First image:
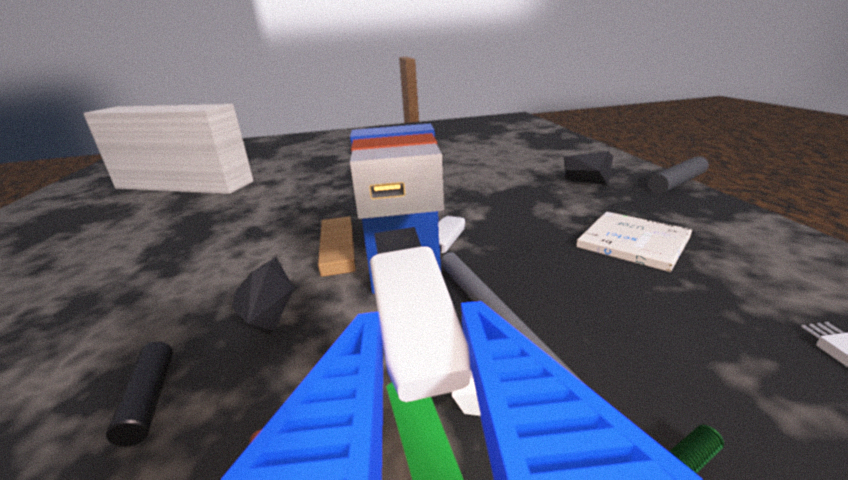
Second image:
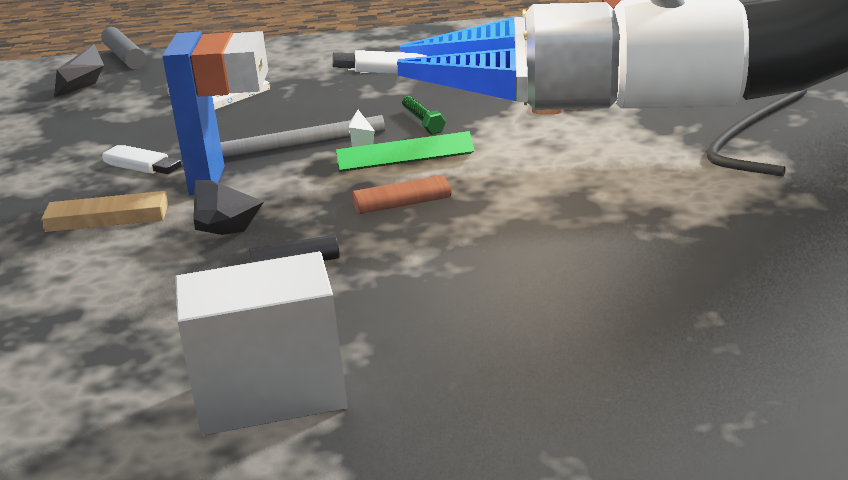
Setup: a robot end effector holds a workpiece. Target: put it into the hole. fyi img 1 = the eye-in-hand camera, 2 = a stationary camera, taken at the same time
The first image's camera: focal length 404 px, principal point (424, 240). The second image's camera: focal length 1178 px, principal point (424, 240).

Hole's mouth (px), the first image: (387, 190)
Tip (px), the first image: (395, 235)
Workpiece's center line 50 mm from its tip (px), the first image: (433, 379)
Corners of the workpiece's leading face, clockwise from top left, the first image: (373, 232), (414, 226), (415, 238), (375, 245)
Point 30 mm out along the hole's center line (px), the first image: (389, 222)
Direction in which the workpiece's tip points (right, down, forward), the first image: [-0.21, -0.57, 0.80]
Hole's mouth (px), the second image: (260, 65)
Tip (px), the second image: (332, 59)
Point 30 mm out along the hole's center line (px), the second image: (315, 61)
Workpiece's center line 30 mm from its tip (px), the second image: (387, 62)
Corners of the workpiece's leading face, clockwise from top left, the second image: (332, 52), (332, 59), (332, 67), (332, 59)
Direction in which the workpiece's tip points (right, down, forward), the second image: [-0.99, -0.03, -0.10]
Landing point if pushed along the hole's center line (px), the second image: (260, 64)
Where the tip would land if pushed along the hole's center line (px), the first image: (391, 190)
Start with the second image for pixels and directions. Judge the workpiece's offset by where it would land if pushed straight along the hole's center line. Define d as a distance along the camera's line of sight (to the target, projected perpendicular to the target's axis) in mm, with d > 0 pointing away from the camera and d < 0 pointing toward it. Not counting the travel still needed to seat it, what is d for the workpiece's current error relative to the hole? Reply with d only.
1.2
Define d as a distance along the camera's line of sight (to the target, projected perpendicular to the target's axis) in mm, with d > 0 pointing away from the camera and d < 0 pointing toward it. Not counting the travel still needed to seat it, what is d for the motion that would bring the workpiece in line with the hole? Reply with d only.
-1.2
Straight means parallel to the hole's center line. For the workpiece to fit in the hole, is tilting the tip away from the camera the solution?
Yes
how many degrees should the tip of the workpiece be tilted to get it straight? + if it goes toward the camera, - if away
-8°
